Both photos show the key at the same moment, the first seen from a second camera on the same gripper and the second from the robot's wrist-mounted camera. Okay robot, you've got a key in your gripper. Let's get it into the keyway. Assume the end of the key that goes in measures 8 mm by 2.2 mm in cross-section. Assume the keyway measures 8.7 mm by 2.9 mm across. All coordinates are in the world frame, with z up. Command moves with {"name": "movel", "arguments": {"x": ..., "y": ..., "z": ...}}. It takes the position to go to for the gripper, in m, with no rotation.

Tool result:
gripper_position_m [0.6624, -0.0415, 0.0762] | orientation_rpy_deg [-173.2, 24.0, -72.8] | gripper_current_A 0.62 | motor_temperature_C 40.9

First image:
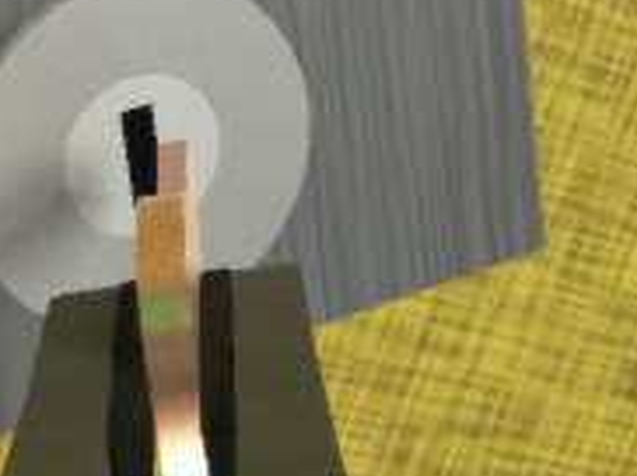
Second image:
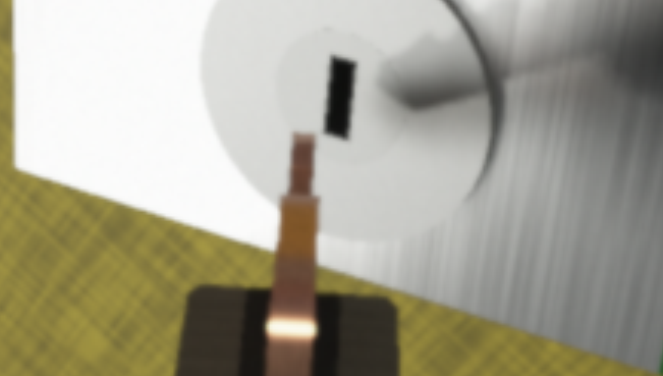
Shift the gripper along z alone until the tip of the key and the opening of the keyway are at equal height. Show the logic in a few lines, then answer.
Now at [0.6624, -0.0415, 0.0762]
Move by [0.0000, 0.0000, -0.0080]
x: 0.6624 + 0.0000 = 0.6624
y: -0.0415 + 0.0000 = -0.0415
z: 0.0762 - 0.0080 = 0.0682
Final answer: {"name": "movel", "arguments": {"x": 0.6624, "y": -0.0415, "z": 0.0682}}

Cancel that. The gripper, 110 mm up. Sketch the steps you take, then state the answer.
Now at [0.6624, -0.0415, 0.0762]
Move by [0.0000, 0.0000, 0.1100]
x: 0.6624 + 0.0000 = 0.6624
y: -0.0415 + 0.0000 = -0.0415
z: 0.0762 + 0.1100 = 0.1862
Final answer: {"name": "movel", "arguments": {"x": 0.6624, "y": -0.0415, "z": 0.1862}}
